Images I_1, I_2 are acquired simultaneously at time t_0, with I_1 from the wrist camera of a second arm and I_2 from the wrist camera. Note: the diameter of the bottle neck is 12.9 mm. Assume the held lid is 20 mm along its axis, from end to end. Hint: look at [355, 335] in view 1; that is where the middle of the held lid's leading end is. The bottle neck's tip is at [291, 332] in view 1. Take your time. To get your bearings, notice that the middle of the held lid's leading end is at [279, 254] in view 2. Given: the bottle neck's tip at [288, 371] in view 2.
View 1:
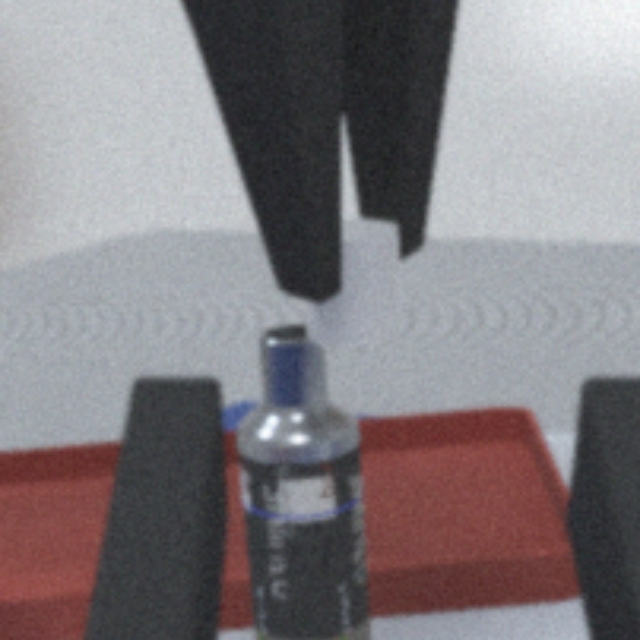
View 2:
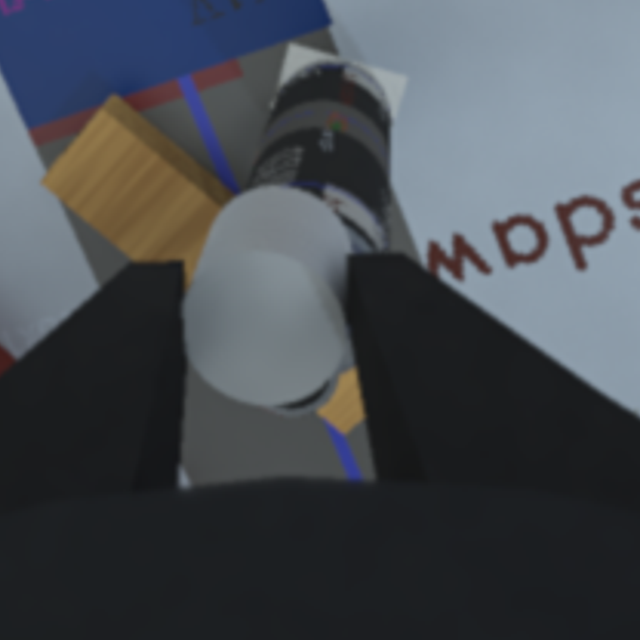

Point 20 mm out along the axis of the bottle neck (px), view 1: [284, 233]
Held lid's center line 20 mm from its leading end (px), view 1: [350, 232]
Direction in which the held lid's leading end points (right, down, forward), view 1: [0.05, 0.93, 0.37]
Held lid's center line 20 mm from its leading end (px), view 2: [262, 327]
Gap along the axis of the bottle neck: 2.1 mm
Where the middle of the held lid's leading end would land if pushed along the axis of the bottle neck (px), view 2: [280, 247]
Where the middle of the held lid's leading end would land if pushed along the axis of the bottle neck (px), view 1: [355, 345]

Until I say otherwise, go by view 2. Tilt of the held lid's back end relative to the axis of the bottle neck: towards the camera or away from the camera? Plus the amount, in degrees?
Towards, 1°

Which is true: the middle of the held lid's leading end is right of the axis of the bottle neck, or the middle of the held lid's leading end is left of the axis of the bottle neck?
Left

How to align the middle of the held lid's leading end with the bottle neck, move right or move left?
Right

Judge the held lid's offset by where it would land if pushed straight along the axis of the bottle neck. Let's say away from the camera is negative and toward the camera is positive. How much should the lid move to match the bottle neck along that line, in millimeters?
-16.3 mm

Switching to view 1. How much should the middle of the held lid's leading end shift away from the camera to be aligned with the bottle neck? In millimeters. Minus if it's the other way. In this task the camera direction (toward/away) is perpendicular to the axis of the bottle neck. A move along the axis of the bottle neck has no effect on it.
11.3

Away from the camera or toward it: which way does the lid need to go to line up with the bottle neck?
away
